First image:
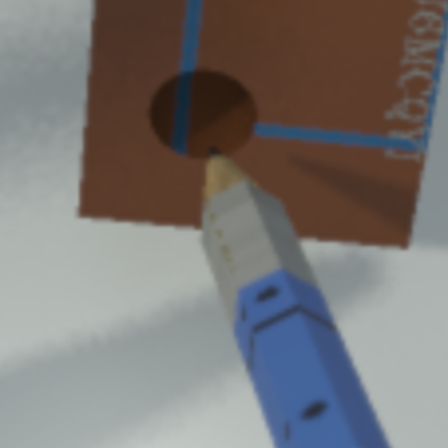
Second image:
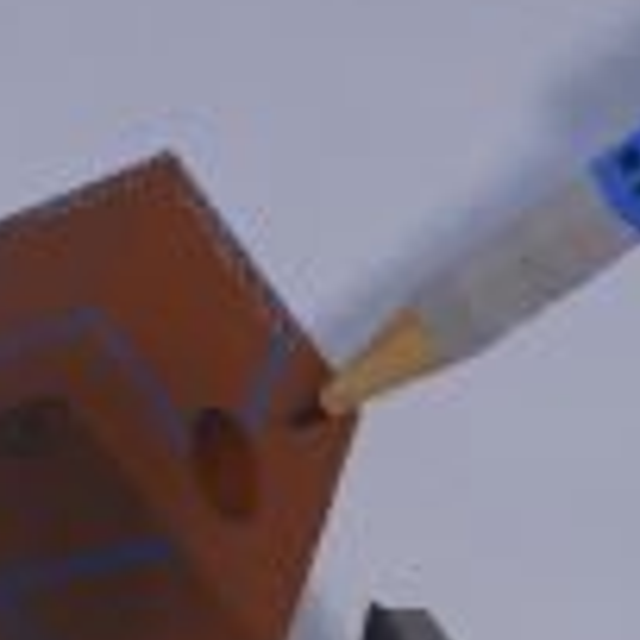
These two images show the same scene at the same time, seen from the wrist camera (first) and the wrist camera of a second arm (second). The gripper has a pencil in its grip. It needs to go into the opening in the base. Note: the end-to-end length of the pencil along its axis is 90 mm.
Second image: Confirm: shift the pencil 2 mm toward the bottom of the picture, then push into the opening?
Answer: No. Swing the pencil's tail end 16 degrees toward the bottom of the picture, pivoting on its leading end. Then make that move, and push it straight in.
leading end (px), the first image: (212, 150)
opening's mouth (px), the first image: (203, 115)
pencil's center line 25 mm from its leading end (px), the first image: (258, 265)
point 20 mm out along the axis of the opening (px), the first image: (194, 242)
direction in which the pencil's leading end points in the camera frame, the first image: [-0.19, -0.42, 0.88]
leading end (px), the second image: (294, 426)
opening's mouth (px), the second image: (226, 465)
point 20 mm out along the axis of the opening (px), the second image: (432, 407)
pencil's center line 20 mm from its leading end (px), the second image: (481, 297)
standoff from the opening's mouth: 7 mm
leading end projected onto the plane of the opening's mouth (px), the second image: (221, 447)
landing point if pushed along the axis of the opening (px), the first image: (215, 105)
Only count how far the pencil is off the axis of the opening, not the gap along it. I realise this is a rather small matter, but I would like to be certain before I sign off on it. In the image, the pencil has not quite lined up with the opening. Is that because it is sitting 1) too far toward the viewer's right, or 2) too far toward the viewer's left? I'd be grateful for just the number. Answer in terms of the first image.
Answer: 1
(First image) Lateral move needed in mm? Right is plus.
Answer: -1 mm
